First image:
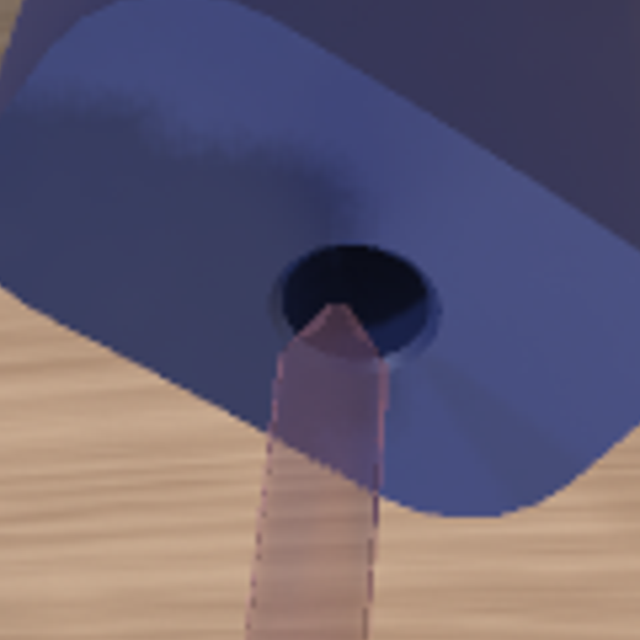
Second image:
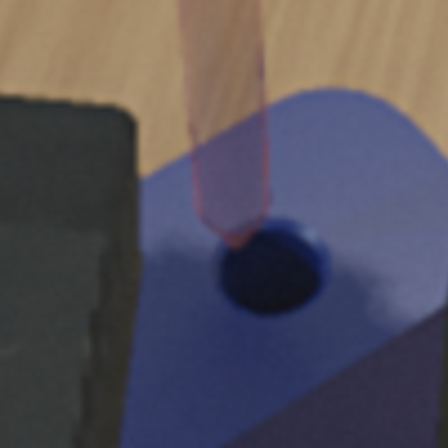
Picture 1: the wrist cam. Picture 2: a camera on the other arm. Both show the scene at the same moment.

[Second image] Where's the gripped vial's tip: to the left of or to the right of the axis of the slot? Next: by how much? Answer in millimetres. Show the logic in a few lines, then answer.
Tip at (235, 240), slot at (271, 266)
Gap along the axis ≈ 5.1 mm
Pushed straight in, it lands at (236, 265)
Its miss has a component of 34.0 px to the left
Scale that way ≈ 8.77 px/mm
Offset = 34.0 / 8.77 = 3.9 mm
So: Left, 3.9 mm
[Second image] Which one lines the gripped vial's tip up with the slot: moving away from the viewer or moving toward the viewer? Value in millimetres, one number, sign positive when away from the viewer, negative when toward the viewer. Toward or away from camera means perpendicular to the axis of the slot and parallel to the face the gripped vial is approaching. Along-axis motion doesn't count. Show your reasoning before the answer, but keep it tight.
The second image: tip at (235, 240), slot at (271, 266)
The first image: tip at (338, 313), slot at (355, 310)
Let g be the gap along the axis, d the offset away from the second image's camera, and s the offset to the right in the second image
s ≈ -3.9 mm
In the second image it looks 3.1 mm out along the axis: 0.55 g + 0.83 d + 0.01 s = 3.1
In the first image it looks 0.3 mm out along the axis: 0.62 g - 0.34 d + 0.7 s = 0.3
Solving: g = 5.1 mm, d = 0.4 mm
So: -0.4
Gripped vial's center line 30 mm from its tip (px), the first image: (312, 583)
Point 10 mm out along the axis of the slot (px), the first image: (348, 389)
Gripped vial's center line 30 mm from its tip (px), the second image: (224, 76)
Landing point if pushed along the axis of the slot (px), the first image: (342, 273)
